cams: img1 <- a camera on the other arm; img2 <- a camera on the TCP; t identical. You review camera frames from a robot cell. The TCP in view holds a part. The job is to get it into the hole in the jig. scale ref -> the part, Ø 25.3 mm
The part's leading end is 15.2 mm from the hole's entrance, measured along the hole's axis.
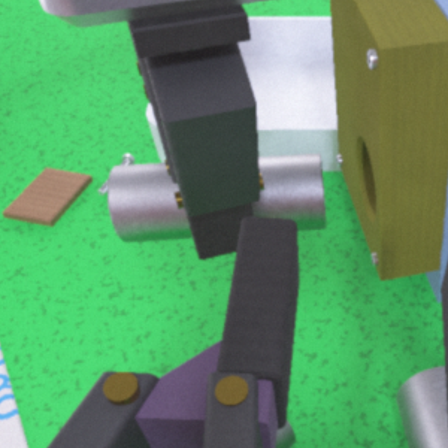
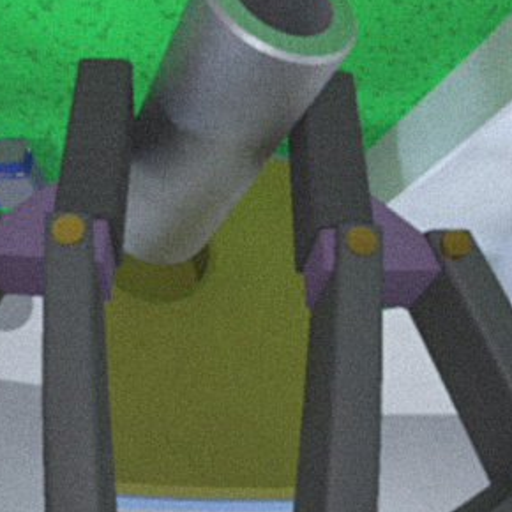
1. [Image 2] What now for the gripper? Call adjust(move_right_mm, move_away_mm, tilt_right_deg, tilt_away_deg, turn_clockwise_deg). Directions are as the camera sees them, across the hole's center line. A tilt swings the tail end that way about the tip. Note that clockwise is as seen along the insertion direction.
adjust(1.9, -0.4, -9, -2, 0)
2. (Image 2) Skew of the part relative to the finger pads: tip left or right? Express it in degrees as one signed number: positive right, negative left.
-16
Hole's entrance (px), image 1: (366, 179)
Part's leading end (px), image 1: (323, 191)
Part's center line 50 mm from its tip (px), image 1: (172, 201)
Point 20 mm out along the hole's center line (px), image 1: (308, 188)
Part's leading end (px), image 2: (157, 212)
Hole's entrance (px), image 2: (157, 246)
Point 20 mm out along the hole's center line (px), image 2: (168, 205)
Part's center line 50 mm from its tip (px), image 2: (241, 68)
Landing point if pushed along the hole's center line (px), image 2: (150, 242)
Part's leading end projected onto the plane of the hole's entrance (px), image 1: (367, 184)
